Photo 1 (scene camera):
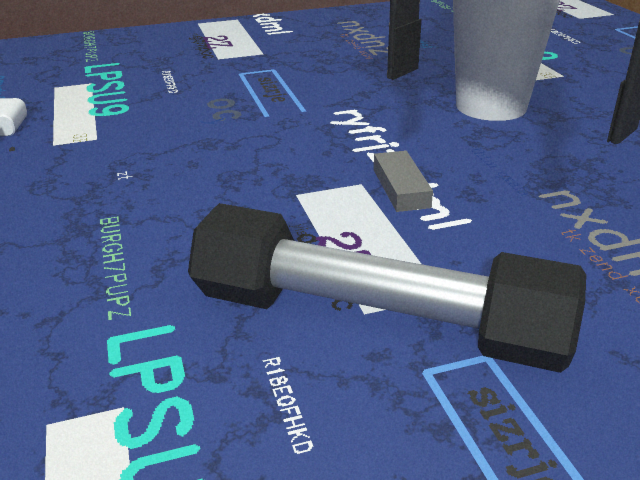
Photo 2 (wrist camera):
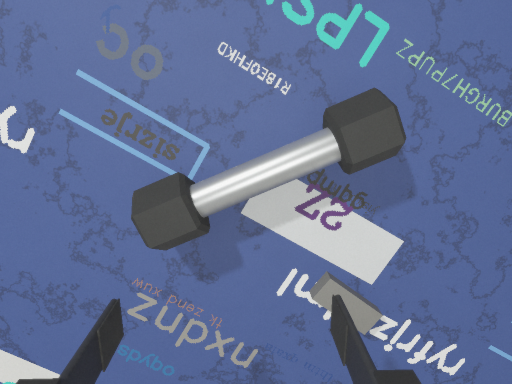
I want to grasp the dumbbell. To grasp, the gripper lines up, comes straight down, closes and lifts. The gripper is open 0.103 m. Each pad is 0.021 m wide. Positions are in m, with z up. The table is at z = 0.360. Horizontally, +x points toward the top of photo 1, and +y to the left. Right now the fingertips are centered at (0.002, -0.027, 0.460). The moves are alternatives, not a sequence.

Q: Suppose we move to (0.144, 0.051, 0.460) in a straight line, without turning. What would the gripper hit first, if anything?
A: Nothing

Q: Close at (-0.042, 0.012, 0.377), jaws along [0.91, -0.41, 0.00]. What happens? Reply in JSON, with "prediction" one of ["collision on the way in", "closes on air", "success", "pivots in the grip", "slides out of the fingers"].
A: {"prediction": "success"}

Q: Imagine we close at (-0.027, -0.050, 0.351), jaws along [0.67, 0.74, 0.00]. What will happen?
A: A finger hits the table on the way in.

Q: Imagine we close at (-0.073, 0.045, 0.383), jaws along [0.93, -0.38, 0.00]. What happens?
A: A finger hits the dumbbell on the way in.

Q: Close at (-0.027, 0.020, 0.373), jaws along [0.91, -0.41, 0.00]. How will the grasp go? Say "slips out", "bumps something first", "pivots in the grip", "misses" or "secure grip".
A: secure grip

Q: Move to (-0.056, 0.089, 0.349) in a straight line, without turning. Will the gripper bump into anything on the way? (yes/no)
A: yes

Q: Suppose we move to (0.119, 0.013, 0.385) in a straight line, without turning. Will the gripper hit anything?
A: No
